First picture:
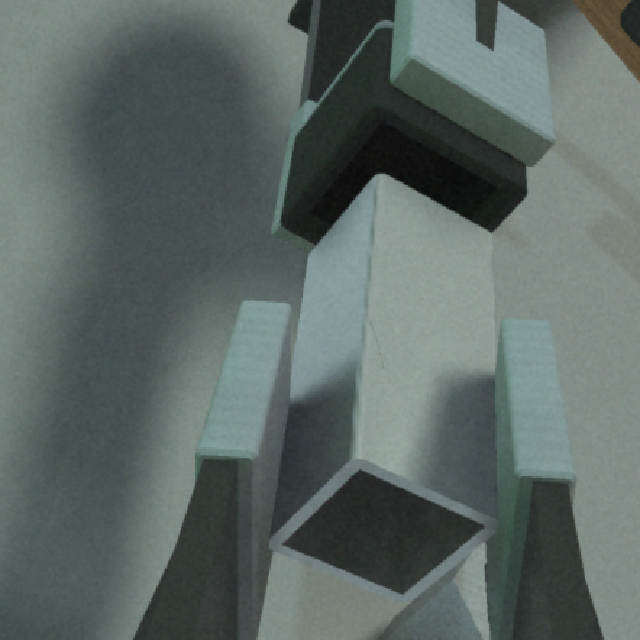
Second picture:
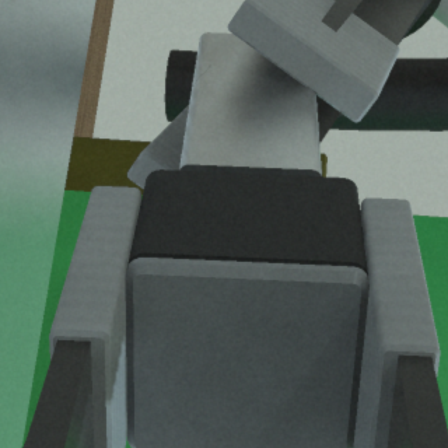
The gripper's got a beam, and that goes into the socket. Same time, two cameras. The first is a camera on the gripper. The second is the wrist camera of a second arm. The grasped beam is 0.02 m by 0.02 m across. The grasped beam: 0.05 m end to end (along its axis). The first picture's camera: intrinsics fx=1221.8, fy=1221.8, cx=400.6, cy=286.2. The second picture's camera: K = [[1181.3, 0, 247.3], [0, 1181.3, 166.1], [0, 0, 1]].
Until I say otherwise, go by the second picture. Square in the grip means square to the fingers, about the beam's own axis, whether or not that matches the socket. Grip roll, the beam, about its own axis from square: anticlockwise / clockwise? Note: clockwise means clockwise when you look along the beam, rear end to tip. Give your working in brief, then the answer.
Across its tip, its midline runs from (177, 226) to (318, 232)
Square in the fingers, that would run from (188, 195) to (306, 262)
So it's rolled about 31° clockwise
Answer: Clockwise

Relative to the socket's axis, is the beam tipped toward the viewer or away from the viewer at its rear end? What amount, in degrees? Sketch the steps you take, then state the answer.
Tip at (248, 229)
50 mm back along its center line: (254, 87)
If it were straight, that would be at (254, 88)
The difference has a component of 0.9 px toward the viewer
At about 5.11 px/mm, that's 0.9 / 5.11 = 0.2 mm
Its rear end leans asin(0.2 / 50) = 0° that way
Answer: 0 deg

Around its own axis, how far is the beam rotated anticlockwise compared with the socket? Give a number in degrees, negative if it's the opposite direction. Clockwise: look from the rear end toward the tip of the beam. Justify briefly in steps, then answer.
Across its tip, its midline runs from (177, 226) to (318, 232)
Matched to the socket, that would run from (177, 226) to (318, 232)
So it's rolled about 0°
Answer: 0

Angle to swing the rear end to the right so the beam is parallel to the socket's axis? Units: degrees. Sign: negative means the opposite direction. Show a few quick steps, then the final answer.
Tip at (248, 229)
50 mm back along its center line: (254, 87)
If it were straight, that would be at (254, 88)
The difference has a component of 0.7 px to the left
At about 5.56 px/mm, that's 0.7 / 5.56 = 0.1 mm
Its rear end leans asin(0.1 / 50) = 0° that way
Answer: 0
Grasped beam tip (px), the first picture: (399, 248)
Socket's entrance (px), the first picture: (401, 208)
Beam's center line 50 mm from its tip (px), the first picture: (382, 532)
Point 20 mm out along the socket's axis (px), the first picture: (396, 299)
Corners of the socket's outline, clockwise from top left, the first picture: (381, 129), (498, 195), (420, 280), (307, 221)
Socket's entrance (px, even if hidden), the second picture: (248, 262)
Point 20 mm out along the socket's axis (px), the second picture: (251, 192)
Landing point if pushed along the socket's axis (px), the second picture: (246, 262)
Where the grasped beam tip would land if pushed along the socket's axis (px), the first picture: (401, 210)
